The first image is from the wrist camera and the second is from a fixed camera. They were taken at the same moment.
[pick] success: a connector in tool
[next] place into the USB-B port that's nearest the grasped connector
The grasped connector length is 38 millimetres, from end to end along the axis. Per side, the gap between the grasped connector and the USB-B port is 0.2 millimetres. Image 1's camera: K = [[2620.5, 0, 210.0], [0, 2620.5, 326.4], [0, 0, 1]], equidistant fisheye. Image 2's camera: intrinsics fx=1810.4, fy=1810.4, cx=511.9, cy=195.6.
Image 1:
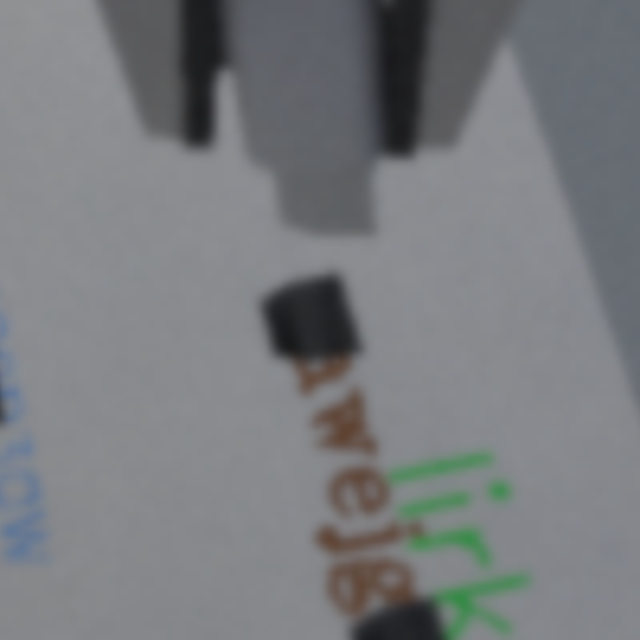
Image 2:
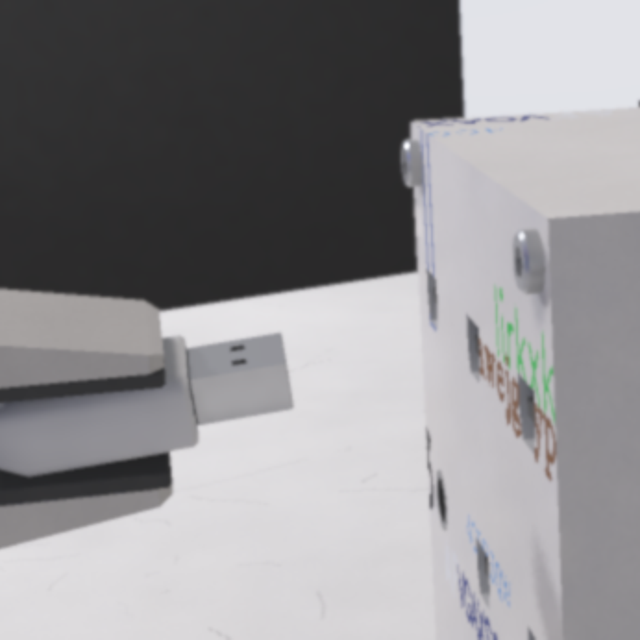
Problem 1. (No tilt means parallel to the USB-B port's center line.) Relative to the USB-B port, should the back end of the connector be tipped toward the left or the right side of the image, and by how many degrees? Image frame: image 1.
Toward the right side, 6 degrees
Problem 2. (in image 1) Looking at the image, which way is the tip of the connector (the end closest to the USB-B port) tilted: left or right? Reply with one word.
right
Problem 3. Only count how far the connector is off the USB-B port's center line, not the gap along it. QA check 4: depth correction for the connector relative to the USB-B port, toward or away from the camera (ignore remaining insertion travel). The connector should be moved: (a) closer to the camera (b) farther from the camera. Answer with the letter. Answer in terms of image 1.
b
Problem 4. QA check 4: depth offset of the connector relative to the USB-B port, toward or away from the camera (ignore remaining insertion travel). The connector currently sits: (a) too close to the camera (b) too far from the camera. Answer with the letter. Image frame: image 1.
a
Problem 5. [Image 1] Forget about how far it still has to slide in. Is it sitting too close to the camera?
Yes
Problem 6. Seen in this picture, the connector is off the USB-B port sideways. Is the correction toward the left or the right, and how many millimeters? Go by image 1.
Toward the left, 1.1 mm
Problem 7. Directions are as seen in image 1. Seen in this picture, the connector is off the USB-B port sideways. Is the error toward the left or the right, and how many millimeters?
Toward the right, 1.1 mm
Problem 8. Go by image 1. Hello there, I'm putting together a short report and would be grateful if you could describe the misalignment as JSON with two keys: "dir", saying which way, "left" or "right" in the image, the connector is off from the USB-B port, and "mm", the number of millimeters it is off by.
{"dir": "right", "mm": 1.1}
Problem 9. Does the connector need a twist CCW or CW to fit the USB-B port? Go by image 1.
It needs a 15° twist CCW.
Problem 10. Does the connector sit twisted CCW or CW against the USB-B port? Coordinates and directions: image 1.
It sits twisted 15° CW.
